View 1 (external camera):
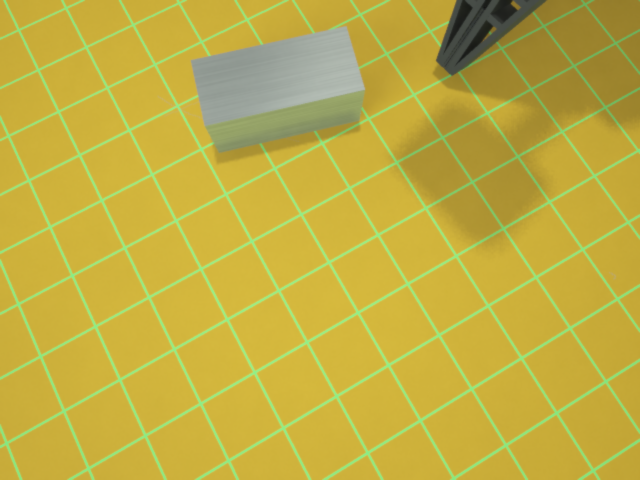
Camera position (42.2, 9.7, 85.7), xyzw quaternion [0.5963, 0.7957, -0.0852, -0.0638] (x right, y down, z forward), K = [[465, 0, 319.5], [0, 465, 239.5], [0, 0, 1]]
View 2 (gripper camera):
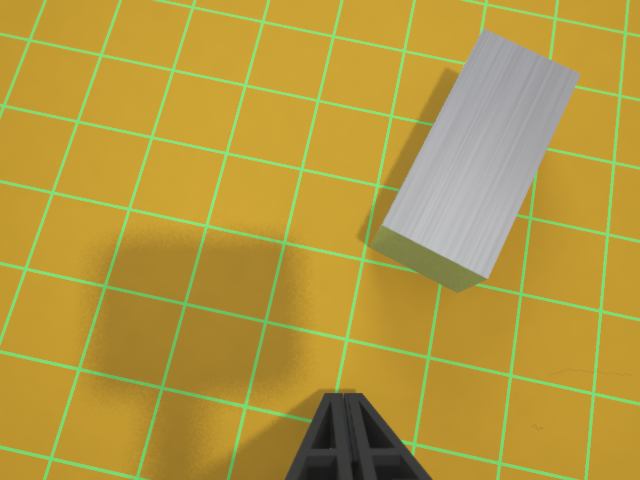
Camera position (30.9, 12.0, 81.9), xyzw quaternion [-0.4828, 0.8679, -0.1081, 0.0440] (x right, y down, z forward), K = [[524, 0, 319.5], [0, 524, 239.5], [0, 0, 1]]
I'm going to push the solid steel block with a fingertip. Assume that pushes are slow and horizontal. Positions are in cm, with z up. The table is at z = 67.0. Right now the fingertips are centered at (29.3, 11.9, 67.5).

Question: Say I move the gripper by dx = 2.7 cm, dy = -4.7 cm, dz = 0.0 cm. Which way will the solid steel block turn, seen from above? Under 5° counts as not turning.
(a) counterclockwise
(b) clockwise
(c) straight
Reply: c

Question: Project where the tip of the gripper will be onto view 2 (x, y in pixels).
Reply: (431, 240)

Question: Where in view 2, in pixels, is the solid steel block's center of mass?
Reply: (470, 164)
